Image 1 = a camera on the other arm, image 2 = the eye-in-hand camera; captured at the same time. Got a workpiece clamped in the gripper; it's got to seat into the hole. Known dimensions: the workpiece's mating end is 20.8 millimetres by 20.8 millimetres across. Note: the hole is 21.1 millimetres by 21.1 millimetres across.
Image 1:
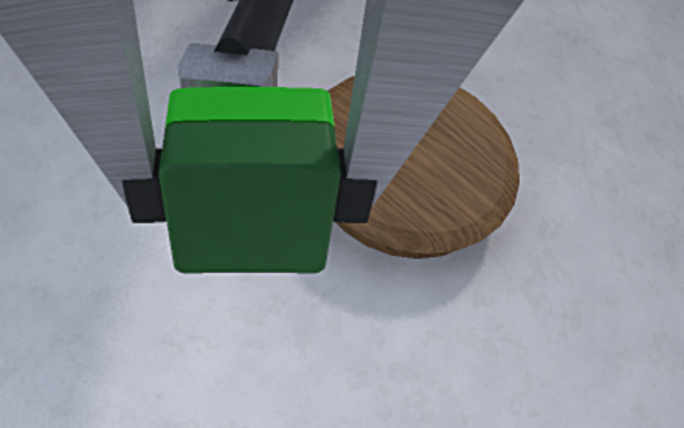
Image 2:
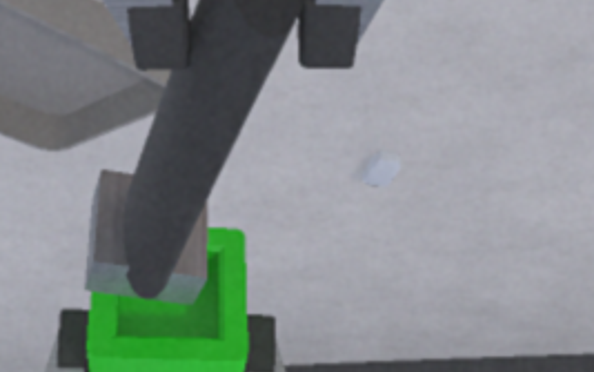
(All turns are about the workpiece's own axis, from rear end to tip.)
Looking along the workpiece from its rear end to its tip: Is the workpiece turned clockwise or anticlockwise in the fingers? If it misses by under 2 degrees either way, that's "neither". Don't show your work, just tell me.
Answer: neither
